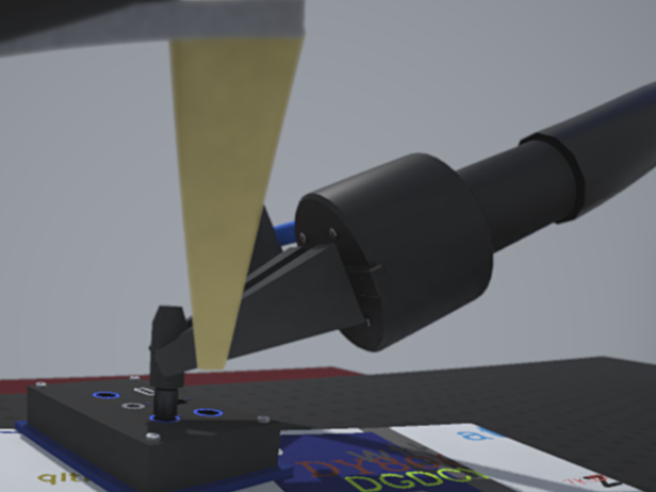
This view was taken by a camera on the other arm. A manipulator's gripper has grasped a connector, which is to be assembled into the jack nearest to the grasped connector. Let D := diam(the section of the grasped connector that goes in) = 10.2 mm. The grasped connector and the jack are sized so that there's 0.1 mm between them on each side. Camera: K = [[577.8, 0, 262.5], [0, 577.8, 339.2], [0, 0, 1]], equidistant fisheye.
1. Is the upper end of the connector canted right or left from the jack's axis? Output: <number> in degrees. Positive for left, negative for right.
0
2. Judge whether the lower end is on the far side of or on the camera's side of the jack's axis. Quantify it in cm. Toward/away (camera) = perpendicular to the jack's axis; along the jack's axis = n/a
0.0 cm
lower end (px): (165, 418)
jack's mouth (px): (164, 418)
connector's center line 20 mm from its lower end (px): (167, 370)
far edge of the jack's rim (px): (164, 415)
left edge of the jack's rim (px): (152, 417)
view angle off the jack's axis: 76 degrees
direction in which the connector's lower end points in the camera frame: [-0.07, 0.99, 0.10]
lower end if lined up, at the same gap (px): (164, 418)
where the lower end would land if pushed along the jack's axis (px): (165, 418)
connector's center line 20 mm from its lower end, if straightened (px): (167, 370)
